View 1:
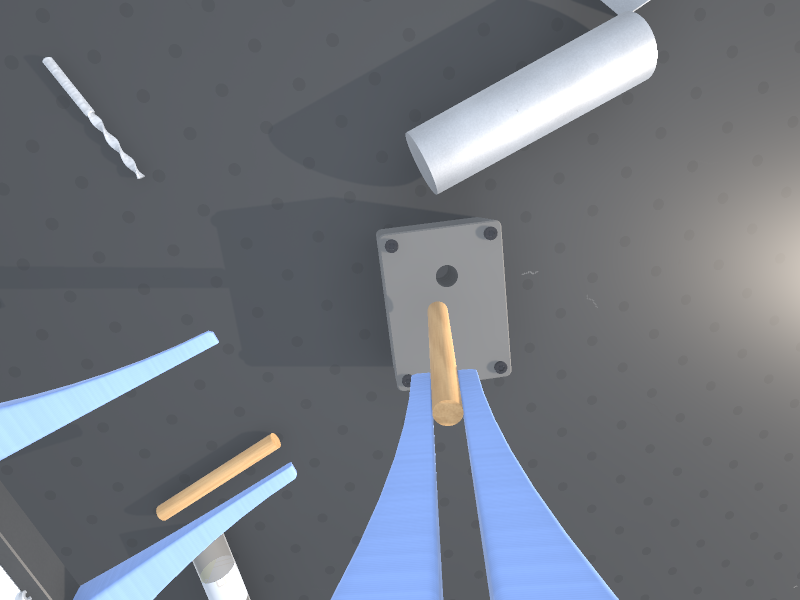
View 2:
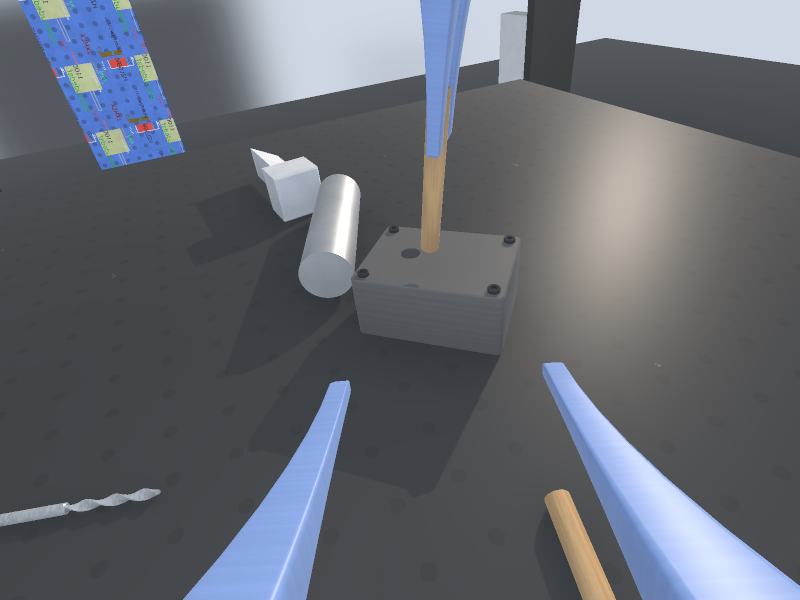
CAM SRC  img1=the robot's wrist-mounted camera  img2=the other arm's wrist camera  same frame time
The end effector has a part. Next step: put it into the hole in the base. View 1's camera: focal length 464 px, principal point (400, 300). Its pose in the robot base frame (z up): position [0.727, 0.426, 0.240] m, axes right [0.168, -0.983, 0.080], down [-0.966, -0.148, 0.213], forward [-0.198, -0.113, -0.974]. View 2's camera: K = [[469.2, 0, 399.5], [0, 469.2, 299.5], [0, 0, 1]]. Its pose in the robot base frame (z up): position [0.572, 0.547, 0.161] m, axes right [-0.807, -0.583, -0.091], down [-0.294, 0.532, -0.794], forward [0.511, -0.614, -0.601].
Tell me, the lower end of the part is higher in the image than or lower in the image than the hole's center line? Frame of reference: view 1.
Lower
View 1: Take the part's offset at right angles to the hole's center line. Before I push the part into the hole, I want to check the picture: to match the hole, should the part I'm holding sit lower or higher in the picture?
higher
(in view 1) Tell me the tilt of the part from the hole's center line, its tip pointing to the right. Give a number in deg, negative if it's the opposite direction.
6.7
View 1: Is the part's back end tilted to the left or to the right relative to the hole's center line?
Left
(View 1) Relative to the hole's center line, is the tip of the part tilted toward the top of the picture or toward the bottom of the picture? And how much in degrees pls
Up, 9.0°
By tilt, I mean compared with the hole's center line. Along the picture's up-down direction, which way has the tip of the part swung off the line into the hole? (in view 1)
Upward
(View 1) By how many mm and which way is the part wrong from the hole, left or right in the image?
5.6 mm left
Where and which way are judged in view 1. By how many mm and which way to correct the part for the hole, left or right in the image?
5.6 mm right
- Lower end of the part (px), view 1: (437, 310)
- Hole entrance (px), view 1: (446, 276)
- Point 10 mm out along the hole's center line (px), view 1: (451, 279)
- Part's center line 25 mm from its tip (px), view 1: (440, 335)
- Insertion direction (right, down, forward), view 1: [-0.08, -0.21, 0.97]
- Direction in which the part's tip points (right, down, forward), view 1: [0.04, -0.36, 0.93]
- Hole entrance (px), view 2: (410, 253)
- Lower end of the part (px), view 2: (429, 246)
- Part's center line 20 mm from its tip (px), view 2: (431, 213)
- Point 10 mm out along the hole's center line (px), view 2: (408, 236)
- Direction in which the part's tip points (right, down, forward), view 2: [0.00, 0.68, 0.73]
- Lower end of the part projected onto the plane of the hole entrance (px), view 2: (430, 263)
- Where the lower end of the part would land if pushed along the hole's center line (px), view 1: (434, 305)
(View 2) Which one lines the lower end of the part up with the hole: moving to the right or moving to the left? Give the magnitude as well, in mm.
Left, 9.8 mm
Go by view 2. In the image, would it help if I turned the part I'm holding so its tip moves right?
Yes
